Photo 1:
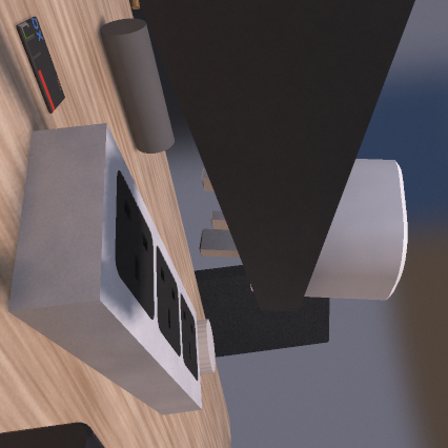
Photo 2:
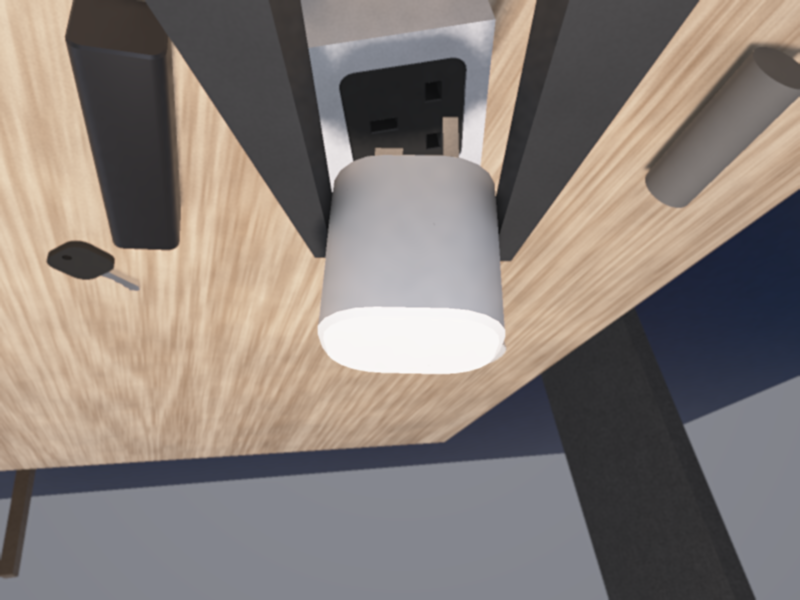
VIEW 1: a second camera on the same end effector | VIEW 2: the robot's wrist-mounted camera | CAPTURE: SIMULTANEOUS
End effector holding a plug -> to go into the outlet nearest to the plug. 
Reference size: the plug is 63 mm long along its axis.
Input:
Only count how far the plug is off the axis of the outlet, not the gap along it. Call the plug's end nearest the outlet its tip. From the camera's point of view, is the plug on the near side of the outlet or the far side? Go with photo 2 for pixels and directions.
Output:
The near side.
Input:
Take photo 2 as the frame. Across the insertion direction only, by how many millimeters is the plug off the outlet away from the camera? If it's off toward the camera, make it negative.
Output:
-13.0 mm
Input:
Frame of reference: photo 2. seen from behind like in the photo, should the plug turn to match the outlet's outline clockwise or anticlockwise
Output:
anticlockwise
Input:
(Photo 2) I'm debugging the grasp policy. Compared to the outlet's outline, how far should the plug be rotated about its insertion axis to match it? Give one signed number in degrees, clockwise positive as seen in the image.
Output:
-3°
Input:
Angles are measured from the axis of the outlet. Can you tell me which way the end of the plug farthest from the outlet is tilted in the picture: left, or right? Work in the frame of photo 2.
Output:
Left
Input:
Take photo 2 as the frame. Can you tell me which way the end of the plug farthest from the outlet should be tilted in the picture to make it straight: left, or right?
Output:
Right
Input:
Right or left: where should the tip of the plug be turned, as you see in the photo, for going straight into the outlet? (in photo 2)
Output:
left
